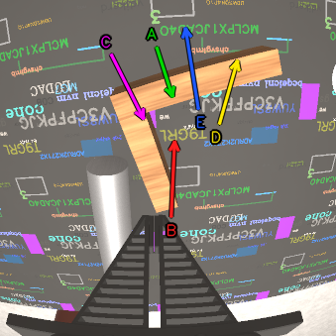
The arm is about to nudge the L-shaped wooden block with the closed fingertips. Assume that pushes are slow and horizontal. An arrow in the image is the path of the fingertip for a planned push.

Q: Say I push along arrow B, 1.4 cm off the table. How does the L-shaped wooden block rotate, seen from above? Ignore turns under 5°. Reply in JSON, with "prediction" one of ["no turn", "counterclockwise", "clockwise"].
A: {"prediction": "no turn"}
